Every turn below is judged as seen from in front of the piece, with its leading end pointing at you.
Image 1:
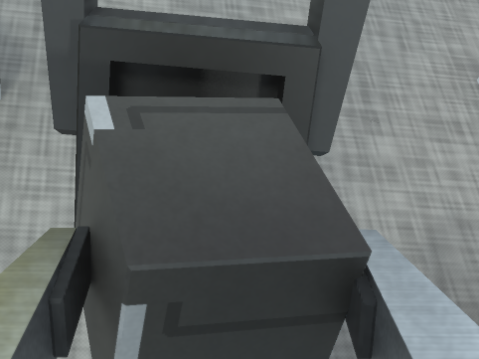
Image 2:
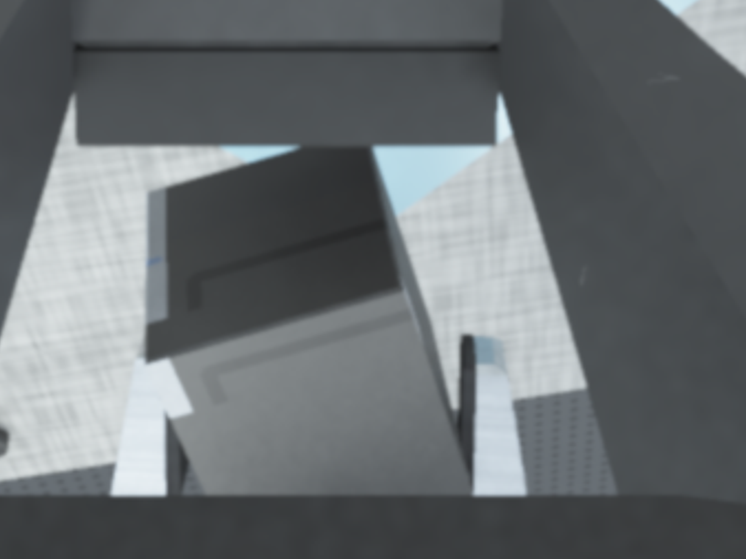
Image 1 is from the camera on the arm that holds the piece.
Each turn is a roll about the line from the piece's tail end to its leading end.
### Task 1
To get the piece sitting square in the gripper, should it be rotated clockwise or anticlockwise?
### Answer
clockwise

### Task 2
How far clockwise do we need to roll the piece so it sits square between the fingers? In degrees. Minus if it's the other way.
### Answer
9.8
